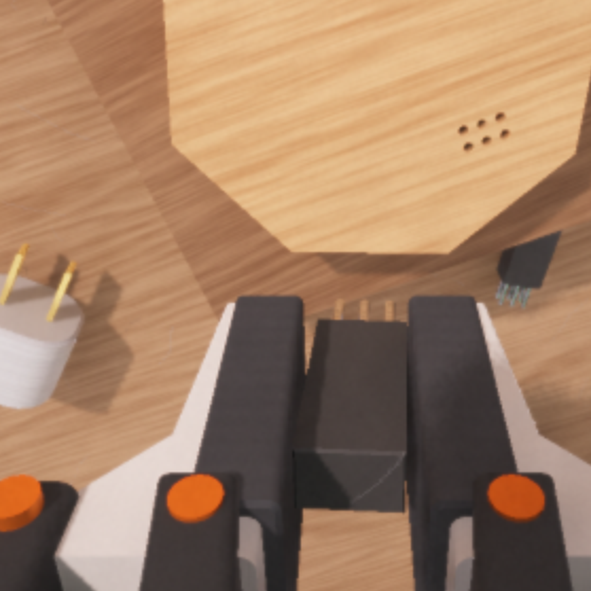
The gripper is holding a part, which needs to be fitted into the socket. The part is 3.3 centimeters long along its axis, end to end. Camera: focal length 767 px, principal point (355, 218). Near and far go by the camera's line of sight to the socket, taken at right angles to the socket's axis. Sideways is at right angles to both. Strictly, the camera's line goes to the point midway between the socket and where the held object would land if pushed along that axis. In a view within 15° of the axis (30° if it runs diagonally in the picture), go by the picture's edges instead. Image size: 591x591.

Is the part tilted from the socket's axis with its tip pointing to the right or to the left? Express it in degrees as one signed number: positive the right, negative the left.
6
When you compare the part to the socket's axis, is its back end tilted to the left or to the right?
left
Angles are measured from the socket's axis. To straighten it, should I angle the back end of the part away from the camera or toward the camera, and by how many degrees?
Away from the camera, 6 degrees
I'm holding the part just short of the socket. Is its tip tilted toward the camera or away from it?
Away from the camera.
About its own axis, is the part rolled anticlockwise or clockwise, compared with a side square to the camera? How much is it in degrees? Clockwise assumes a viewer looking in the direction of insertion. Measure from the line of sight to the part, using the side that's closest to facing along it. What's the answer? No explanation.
anticlockwise, 4°
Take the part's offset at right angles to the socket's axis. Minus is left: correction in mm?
27.7 mm
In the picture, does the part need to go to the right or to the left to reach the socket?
It needs to go to the right.
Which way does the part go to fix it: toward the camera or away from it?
Toward the camera, 1.9 mm.
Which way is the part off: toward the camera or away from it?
Away from the camera, 1.9 mm.
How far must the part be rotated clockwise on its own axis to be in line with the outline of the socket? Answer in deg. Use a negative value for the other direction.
-19
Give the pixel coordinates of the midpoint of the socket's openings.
(484, 132)
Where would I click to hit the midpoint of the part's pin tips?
(364, 315)
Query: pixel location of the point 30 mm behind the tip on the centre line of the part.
(351, 462)
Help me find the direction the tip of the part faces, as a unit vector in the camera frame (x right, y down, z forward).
[0.06, -0.40, 0.91]
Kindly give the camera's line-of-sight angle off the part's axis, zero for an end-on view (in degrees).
31°
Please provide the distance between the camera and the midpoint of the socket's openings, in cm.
14.3 cm
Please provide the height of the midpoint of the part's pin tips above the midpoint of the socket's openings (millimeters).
39.9 mm
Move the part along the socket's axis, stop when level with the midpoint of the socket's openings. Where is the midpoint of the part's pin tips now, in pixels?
(346, 193)
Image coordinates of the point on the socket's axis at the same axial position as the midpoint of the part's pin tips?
(550, 237)
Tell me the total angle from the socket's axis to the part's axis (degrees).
8°
